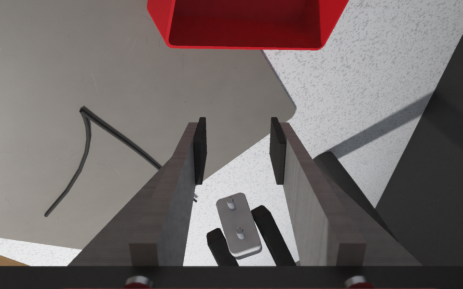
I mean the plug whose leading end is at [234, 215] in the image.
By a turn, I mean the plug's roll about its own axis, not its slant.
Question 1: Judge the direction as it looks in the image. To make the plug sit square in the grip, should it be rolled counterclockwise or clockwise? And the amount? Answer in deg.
counterclockwise, 9 degrees

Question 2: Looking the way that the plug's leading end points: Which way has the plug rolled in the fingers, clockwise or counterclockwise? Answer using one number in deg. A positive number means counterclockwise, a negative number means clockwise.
9

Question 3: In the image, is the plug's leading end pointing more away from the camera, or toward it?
toward

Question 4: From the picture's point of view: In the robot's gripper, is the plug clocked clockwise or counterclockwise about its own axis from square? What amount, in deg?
clockwise, 9 degrees
